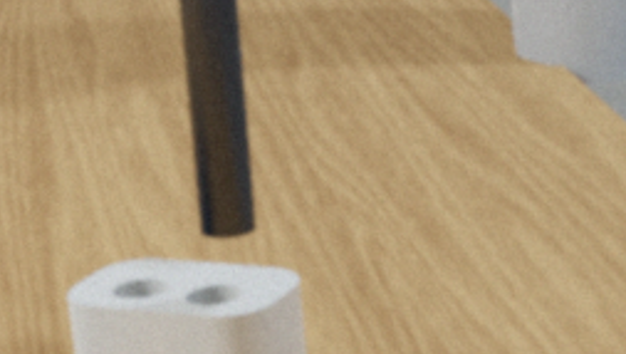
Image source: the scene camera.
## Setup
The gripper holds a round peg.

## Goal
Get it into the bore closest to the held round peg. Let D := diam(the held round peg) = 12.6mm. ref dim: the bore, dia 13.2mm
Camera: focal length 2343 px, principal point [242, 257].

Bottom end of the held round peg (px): [228, 229]
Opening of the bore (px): [214, 294]
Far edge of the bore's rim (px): [213, 285]
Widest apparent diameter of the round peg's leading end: 57 px
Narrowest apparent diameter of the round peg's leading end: 18 px
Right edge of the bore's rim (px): [244, 291]
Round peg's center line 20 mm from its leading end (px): [220, 142]
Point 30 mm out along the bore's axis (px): [200, 167]
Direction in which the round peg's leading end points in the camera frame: [0.08, 0.94, 0.33]
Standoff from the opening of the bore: 16.4 mm
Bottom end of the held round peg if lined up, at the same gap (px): [207, 225]
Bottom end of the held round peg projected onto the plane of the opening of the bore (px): [236, 299]

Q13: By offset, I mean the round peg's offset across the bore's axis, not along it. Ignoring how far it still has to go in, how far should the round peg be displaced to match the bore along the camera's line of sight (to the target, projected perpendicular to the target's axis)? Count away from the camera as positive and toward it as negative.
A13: +4.4 mm

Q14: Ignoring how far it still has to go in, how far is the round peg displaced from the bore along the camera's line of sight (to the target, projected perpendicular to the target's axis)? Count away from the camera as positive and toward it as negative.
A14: -4.4 mm
